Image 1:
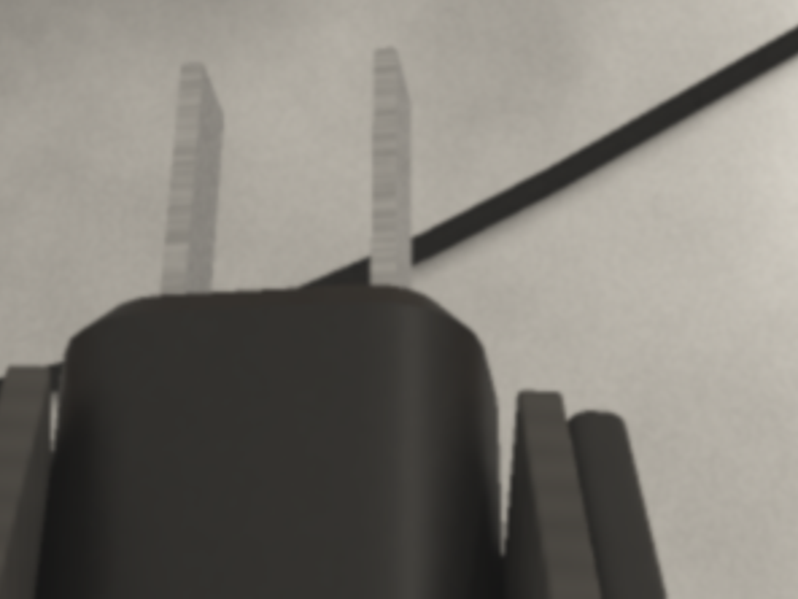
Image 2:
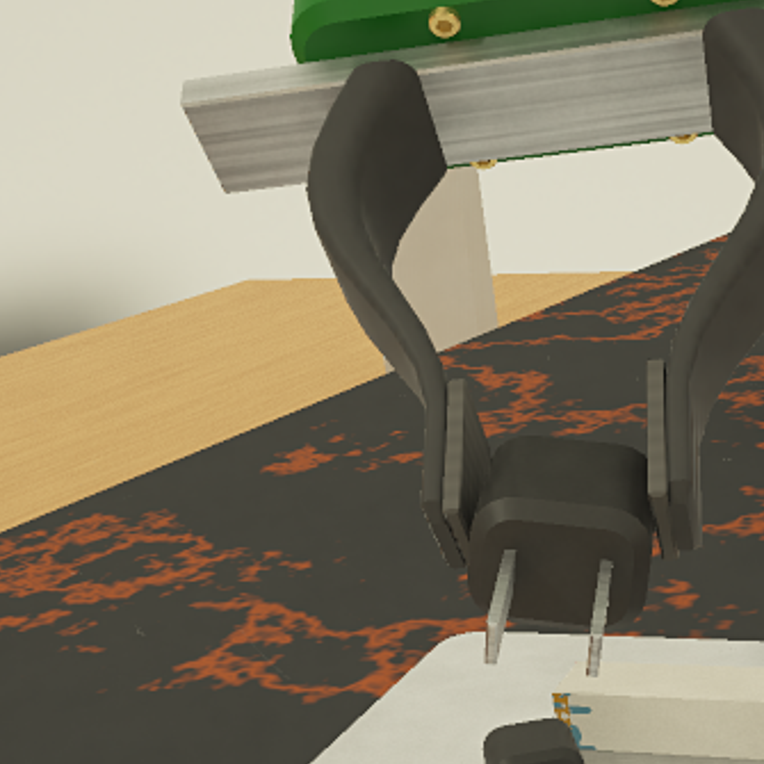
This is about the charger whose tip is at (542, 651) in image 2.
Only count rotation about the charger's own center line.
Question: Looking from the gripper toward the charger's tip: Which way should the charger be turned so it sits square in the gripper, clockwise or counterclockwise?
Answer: Clockwise
